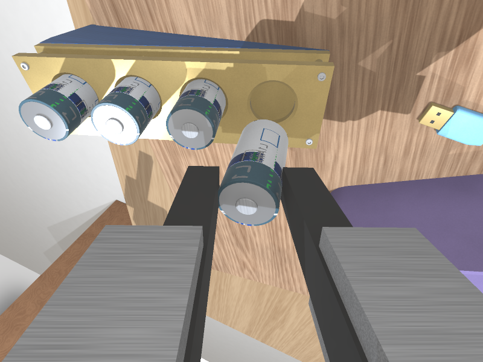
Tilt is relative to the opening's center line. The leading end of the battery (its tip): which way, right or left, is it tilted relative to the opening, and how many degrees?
Right, 5°

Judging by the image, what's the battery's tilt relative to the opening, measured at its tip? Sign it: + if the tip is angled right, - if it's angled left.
5°

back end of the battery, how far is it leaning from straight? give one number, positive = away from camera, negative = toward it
-3°

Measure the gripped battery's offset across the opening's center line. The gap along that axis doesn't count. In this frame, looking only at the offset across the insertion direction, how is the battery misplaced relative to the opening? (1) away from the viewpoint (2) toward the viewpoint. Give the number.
1

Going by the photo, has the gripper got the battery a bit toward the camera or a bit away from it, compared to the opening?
A bit away from the camera, 8.9 mm.

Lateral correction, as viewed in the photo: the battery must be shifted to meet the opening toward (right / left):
Right

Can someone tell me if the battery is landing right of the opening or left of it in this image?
It's landing left of it.

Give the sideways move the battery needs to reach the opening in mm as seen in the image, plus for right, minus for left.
+2.7 mm
